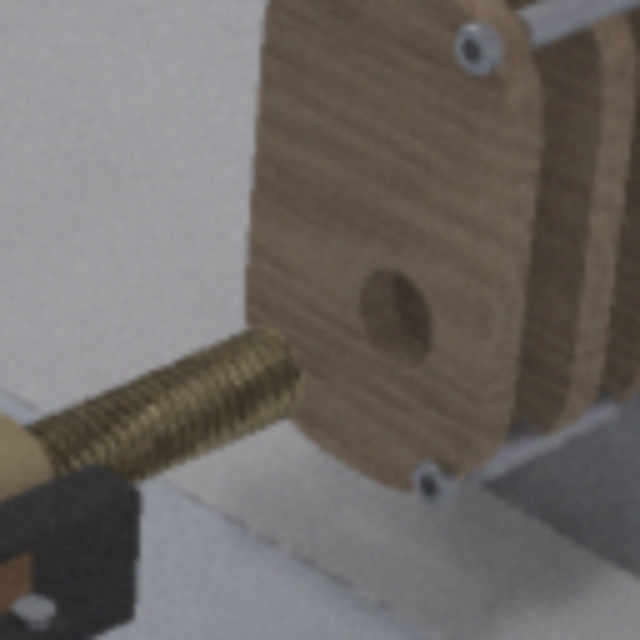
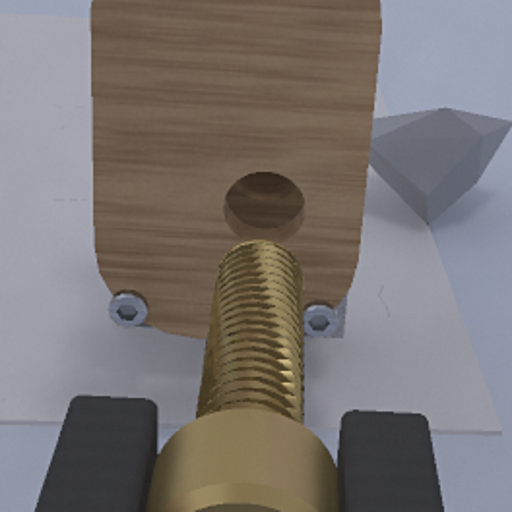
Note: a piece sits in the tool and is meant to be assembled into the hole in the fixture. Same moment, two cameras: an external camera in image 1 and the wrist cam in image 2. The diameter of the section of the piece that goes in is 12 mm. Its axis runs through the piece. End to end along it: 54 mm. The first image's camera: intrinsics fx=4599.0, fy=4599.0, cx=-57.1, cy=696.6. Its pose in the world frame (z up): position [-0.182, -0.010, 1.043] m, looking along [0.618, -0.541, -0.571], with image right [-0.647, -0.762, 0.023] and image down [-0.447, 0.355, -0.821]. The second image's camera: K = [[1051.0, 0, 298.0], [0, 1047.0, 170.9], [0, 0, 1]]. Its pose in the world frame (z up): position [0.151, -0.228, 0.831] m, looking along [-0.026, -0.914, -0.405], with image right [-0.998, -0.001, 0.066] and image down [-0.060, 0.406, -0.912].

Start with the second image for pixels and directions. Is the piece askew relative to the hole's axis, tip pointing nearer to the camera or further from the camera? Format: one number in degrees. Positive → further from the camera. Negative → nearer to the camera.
0
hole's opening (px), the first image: x=396, y=317
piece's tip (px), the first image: x=274, y=371
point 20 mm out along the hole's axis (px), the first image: x=278, y=369
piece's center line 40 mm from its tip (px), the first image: x=23, y=480
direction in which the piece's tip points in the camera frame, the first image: [0.76, -0.36, 0.54]
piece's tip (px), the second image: x=260, y=275
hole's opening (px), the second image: x=264, y=209
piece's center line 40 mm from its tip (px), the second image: x=246, y=470
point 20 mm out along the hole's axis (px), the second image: x=260, y=273
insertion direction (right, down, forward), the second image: [0.00, -0.41, 0.91]
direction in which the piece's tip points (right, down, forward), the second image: [0.00, -0.41, 0.91]
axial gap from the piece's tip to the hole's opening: 21 mm
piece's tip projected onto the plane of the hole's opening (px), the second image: x=264, y=209
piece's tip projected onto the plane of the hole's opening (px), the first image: x=396, y=317
